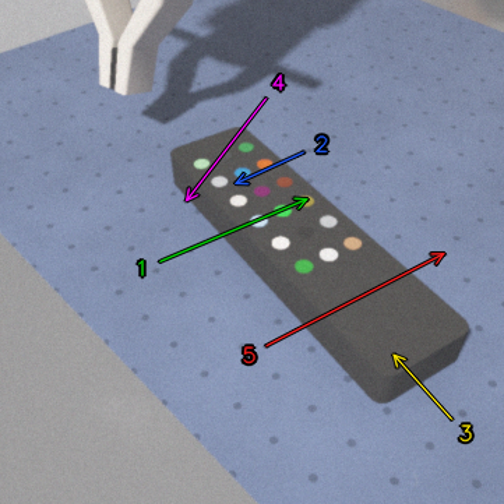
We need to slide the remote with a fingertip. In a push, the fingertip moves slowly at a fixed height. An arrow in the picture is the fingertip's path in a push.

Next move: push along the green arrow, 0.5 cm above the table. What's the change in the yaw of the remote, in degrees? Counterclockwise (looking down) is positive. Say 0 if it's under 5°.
-38
